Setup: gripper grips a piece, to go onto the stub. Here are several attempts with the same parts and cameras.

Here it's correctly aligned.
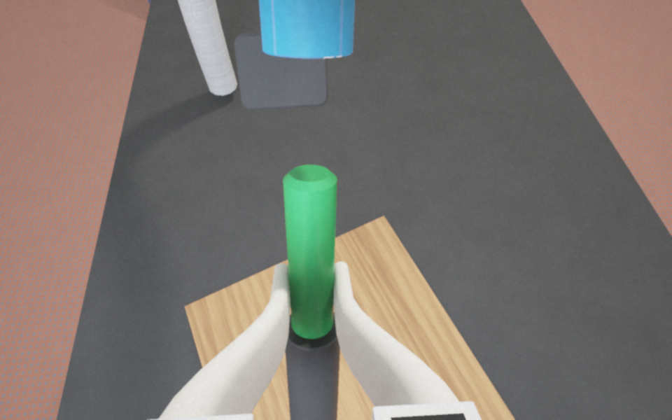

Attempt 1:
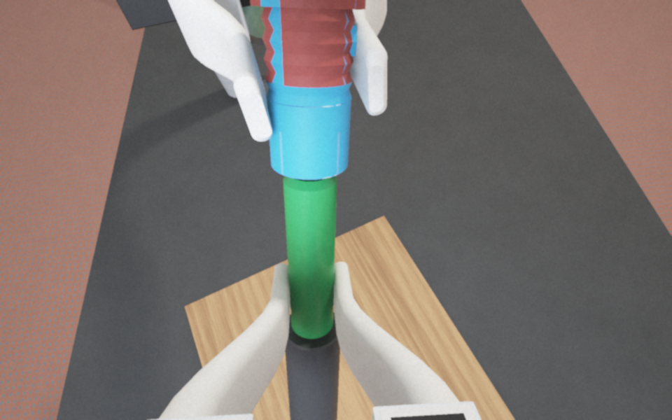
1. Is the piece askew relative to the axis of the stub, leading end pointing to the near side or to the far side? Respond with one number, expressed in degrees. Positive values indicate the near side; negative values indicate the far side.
0

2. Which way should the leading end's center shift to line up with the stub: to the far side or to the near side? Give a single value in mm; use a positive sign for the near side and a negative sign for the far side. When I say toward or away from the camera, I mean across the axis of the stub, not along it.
0
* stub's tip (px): (310, 172)
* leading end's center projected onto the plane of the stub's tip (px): (310, 172)
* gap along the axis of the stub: 3 mm

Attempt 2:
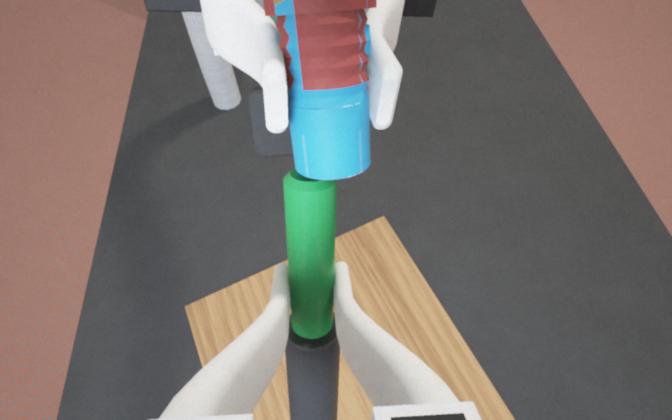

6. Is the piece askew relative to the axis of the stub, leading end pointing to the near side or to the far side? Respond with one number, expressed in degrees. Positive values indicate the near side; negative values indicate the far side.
1

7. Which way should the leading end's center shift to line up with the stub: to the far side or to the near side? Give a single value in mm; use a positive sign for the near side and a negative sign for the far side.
1
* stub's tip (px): (310, 172)
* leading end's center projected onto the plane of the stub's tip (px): (332, 171)
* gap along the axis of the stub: 2 mm

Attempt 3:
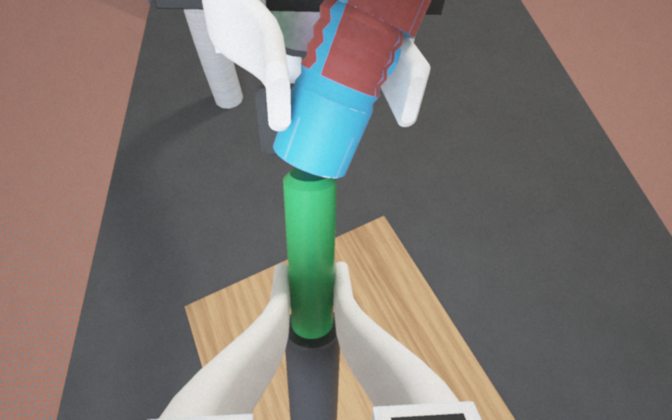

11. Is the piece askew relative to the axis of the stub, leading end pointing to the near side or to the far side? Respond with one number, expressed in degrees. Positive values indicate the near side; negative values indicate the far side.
4

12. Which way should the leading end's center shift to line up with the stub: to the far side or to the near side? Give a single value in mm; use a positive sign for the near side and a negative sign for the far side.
0
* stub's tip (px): (310, 172)
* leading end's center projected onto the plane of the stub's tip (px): (310, 172)
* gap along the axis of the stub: 4 mm

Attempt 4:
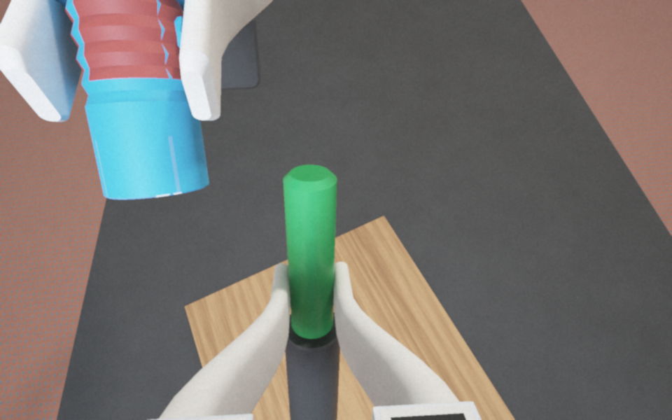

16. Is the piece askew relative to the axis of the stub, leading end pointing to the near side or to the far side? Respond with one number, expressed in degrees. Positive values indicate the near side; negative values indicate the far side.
18

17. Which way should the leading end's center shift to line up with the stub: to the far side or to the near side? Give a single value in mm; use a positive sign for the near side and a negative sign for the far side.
-10
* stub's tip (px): (310, 172)
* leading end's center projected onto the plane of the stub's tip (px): (164, 207)
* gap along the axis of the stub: 4 mm

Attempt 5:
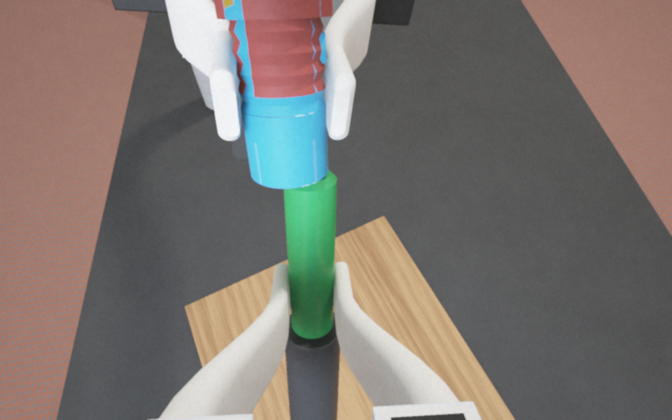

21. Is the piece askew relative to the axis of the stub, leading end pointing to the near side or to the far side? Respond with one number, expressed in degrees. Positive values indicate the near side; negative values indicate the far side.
0

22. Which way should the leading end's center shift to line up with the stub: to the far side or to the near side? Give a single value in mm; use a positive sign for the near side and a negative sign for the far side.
-1
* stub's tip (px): (310, 172)
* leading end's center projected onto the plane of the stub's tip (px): (290, 174)
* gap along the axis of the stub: 1 mm

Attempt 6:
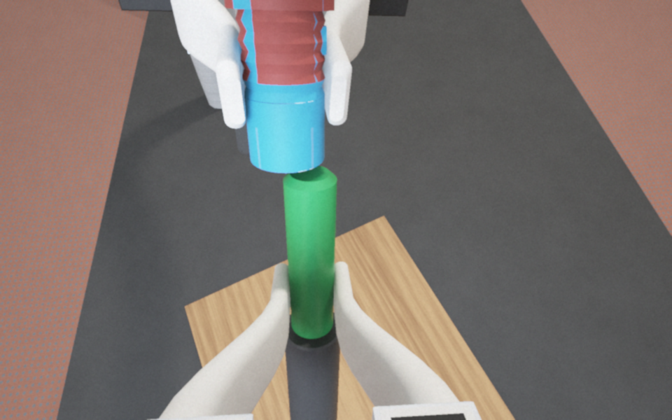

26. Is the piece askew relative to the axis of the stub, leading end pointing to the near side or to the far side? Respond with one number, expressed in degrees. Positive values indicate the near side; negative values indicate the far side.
0

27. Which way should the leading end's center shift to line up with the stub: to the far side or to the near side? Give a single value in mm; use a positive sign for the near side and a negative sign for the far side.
5
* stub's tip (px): (310, 172)
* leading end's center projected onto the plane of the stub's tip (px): (288, 165)
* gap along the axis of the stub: 2 mm
